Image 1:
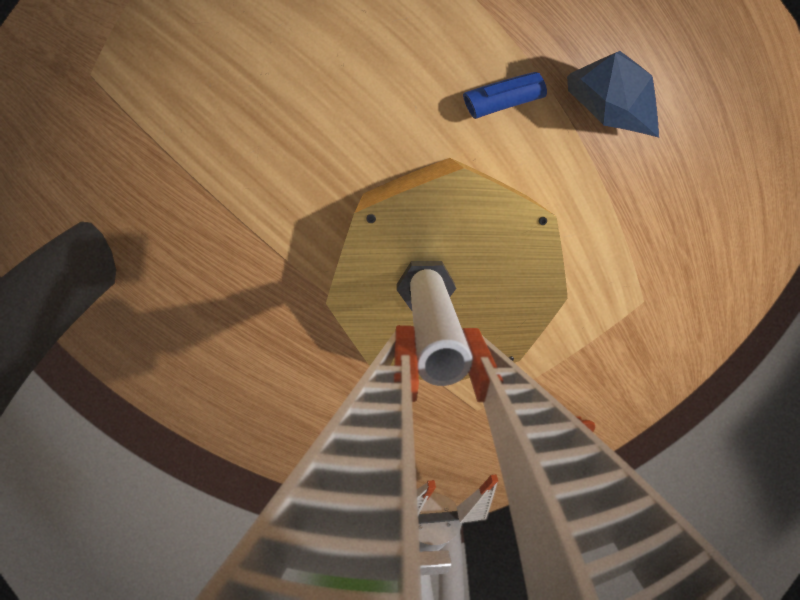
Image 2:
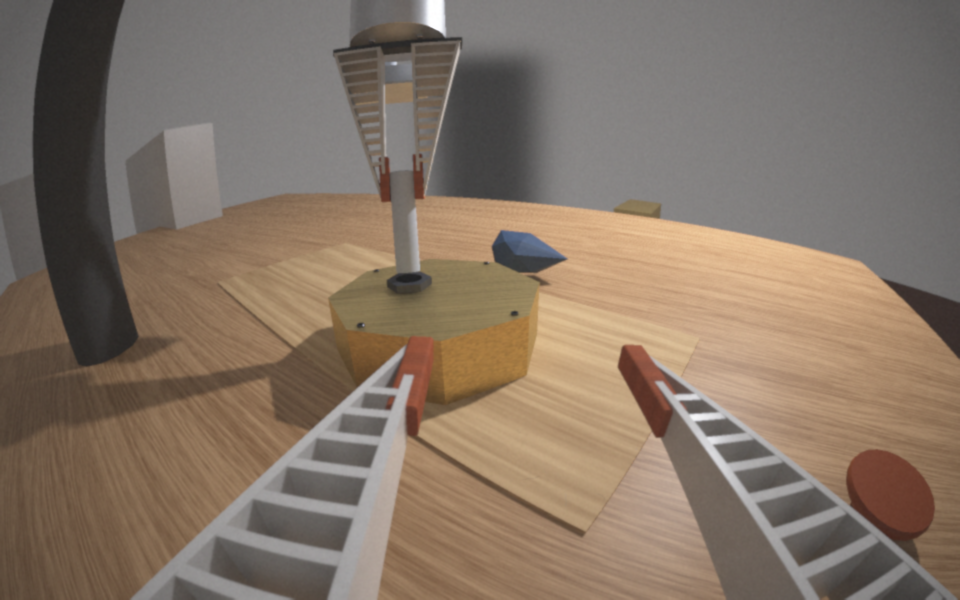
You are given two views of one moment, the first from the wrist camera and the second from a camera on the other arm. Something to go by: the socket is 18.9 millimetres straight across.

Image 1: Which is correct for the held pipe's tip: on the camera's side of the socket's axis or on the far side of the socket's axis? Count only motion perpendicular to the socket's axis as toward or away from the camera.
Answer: Camera's side
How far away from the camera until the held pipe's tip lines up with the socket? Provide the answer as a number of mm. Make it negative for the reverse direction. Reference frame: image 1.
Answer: 4.6
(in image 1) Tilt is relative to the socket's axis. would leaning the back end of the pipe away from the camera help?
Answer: yes
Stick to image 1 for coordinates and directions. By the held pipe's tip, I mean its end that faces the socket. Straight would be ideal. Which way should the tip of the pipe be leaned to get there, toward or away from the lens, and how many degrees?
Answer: Toward the lens, 11°
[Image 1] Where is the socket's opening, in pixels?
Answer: (426,289)
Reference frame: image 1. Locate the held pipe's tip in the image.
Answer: (427,285)
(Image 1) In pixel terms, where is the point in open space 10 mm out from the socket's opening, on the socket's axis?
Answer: (428,299)
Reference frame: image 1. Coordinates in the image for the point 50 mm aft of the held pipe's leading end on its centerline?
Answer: (437,331)
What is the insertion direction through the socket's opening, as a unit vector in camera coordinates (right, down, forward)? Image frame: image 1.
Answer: [-0.01, -0.56, 0.83]
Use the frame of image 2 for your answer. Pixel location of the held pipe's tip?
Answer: (408,271)
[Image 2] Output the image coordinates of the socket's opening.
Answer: (408,278)
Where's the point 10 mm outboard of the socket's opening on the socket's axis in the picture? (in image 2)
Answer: (407,264)
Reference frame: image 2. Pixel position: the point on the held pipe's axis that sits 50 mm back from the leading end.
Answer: (403,201)
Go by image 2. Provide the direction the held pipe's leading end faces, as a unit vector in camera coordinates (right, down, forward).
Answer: [0.05, 0.97, 0.22]
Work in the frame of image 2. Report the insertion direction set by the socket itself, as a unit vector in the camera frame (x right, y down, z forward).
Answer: [0.02, 0.92, 0.40]
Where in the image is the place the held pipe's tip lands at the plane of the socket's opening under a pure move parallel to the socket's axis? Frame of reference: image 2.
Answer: (408,276)
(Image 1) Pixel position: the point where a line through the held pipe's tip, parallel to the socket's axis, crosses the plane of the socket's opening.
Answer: (426,281)
